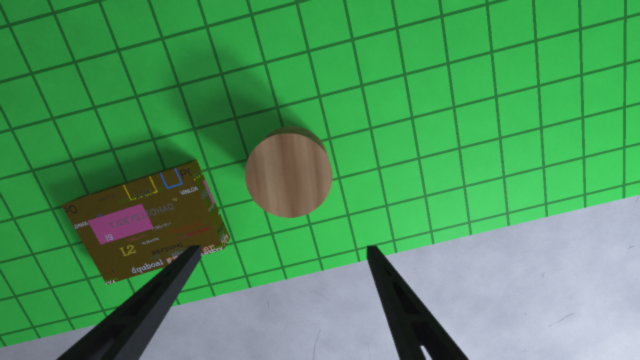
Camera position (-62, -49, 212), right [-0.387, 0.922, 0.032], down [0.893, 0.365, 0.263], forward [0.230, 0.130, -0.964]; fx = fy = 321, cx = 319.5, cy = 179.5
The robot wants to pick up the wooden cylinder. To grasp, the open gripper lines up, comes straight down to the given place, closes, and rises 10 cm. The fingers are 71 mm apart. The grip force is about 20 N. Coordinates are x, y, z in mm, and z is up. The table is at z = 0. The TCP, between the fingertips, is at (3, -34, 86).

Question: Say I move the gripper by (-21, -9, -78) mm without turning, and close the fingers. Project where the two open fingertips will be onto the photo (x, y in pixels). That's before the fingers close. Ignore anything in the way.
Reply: (236, 161) and (347, 162)

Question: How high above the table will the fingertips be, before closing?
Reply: 8 mm

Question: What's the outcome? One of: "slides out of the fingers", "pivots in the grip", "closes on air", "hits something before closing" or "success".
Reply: success

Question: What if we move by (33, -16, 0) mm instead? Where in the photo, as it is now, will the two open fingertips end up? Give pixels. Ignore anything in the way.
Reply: (143, 302) and (303, 301)

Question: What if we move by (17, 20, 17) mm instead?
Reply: (223, 325) and (400, 323)

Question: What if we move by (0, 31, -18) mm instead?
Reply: (274, 255) and (416, 255)

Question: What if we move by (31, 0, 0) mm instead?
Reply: (180, 308) and (338, 307)
